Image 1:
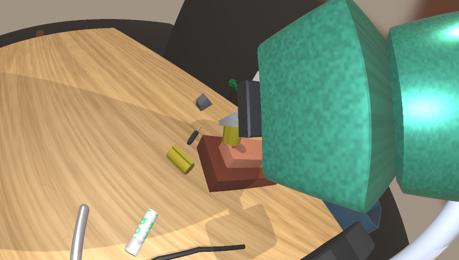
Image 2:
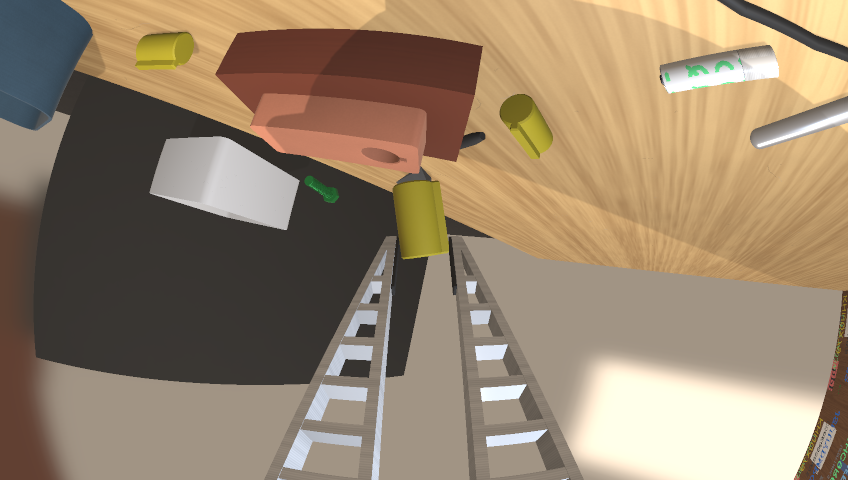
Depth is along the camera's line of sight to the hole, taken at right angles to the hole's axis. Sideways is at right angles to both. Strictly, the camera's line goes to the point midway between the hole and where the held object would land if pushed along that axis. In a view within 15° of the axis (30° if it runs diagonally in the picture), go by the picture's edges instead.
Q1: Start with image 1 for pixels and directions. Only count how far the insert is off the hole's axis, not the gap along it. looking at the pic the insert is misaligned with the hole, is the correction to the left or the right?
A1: to the right
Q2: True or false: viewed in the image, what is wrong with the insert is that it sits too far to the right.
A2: False
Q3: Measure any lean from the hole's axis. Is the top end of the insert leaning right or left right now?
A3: Left
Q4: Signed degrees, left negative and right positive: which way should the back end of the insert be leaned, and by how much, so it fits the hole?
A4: +17°
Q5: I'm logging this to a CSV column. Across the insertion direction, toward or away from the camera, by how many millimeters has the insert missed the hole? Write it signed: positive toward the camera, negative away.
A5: 11.7
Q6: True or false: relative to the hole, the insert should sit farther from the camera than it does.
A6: True
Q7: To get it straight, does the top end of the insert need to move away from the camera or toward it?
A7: Away
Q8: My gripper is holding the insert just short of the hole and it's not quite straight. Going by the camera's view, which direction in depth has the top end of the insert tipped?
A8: Toward the camera
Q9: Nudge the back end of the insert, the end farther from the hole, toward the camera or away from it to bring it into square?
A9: Away from it
